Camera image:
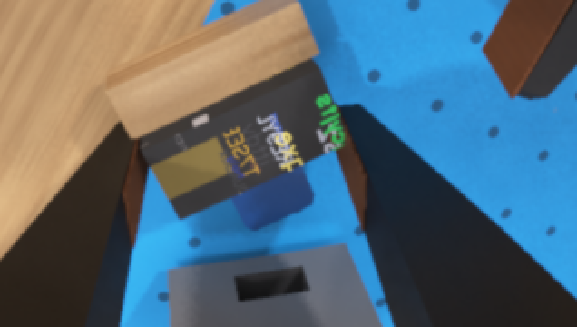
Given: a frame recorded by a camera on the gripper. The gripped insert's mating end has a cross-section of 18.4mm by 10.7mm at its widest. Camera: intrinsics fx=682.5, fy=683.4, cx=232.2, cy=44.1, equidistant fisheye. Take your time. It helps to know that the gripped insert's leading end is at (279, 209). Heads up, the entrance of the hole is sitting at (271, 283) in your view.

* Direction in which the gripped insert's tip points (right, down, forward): [0.39, 0.86, 0.31]

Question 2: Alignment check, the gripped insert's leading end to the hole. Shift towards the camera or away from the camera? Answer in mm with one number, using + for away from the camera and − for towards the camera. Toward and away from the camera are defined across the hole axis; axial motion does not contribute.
-3

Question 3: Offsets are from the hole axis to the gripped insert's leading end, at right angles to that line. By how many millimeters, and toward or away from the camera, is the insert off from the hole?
3 mm away from the camera.

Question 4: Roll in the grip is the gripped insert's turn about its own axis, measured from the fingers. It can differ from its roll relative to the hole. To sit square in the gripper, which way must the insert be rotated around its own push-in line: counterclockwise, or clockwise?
It must be rotated clockwise, by 8 degrees.

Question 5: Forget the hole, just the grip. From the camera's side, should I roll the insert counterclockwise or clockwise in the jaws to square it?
clockwise
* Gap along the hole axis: 22 mm

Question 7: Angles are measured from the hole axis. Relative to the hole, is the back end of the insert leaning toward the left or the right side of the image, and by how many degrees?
Toward the left side, 18 degrees

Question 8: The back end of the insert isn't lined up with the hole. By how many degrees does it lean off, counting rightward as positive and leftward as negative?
-18°
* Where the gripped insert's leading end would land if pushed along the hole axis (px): (284, 276)
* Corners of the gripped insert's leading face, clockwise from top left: (248, 213), (303, 187), (312, 204), (254, 231)
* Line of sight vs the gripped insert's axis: 57°

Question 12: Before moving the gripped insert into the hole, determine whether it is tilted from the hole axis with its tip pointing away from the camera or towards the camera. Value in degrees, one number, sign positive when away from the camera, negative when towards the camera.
1
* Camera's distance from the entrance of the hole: 18.2 cm
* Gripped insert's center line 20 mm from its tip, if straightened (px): (274, 138)
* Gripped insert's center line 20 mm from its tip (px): (249, 144)
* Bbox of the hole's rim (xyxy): [233, 265, 310, 302]
